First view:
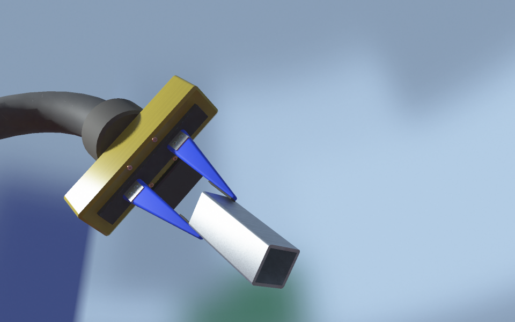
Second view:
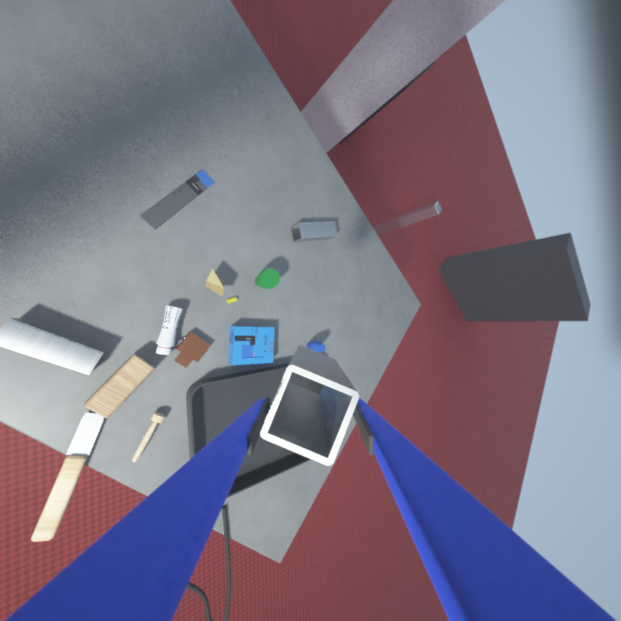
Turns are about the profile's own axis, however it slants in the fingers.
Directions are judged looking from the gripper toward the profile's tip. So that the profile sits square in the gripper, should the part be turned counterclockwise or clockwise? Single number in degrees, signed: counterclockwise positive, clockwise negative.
22

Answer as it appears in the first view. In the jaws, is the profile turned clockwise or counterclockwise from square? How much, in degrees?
Counterclockwise, 22 degrees

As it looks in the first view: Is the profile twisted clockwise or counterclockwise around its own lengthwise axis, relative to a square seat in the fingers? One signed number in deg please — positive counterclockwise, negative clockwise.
22

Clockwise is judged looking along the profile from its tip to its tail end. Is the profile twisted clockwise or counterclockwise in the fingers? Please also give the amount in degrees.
Counterclockwise, 22 degrees
